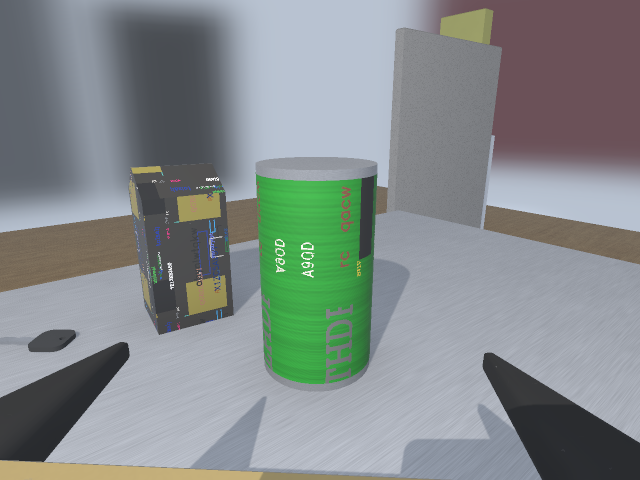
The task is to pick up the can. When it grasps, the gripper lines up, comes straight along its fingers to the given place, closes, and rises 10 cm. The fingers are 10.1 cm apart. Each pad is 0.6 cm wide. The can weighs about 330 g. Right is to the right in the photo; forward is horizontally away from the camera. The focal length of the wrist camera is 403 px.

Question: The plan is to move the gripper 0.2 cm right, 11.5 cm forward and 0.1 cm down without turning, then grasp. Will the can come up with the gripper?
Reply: Yes.

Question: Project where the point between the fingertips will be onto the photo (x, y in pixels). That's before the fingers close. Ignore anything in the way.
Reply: (315, 240)

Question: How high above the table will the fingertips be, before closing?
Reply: 8.0 cm

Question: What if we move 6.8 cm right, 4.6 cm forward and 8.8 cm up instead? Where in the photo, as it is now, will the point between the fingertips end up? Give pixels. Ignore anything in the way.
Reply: (509, 44)

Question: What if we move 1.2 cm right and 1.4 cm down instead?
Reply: (342, 395)

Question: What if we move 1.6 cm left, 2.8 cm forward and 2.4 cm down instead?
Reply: (264, 368)
